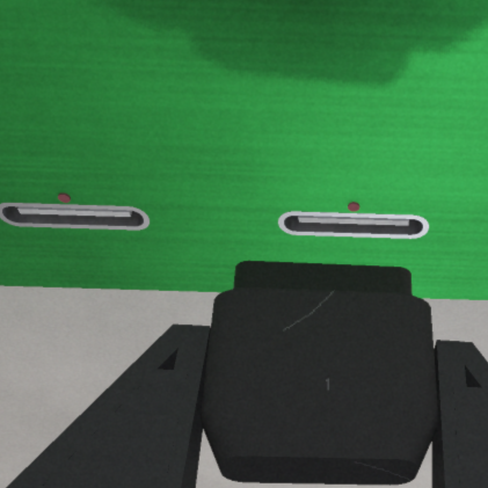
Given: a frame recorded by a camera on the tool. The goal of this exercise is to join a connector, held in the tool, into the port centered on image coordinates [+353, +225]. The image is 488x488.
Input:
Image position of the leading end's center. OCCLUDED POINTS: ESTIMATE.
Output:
(324, 271)

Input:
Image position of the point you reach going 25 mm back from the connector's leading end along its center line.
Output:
(320, 436)

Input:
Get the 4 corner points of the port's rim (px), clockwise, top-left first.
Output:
(284, 214), (423, 219), (421, 235), (285, 231)

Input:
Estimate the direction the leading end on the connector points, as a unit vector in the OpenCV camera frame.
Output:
[-0.02, -0.84, 0.54]

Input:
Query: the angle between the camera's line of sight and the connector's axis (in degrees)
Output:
52°

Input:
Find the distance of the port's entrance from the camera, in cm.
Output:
13.7 cm

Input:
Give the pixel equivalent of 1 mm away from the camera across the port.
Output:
3.8

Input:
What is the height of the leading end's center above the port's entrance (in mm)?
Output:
25 mm

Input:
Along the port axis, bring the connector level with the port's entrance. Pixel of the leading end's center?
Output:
(332, 143)

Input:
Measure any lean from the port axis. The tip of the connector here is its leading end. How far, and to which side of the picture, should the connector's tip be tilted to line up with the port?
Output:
2° to the right

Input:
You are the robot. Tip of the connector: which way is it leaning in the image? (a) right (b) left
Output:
b

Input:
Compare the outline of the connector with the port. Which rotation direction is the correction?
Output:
Counterclockwise

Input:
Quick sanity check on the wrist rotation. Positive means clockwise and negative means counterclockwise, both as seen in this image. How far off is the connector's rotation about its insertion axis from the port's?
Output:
3°

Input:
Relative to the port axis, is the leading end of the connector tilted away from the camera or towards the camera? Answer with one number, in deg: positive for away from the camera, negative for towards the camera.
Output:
1

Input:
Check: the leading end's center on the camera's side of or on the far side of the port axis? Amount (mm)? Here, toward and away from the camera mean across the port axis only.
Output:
Camera's side, 19 mm
